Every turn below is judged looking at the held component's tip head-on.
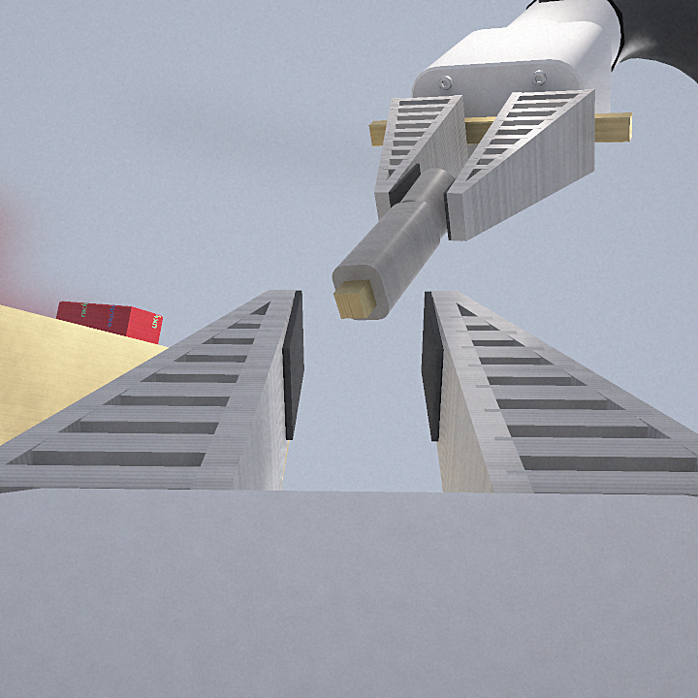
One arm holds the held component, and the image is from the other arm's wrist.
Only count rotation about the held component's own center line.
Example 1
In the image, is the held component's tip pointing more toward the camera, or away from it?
Toward

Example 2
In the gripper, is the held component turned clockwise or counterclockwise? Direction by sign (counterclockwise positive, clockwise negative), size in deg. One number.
+7
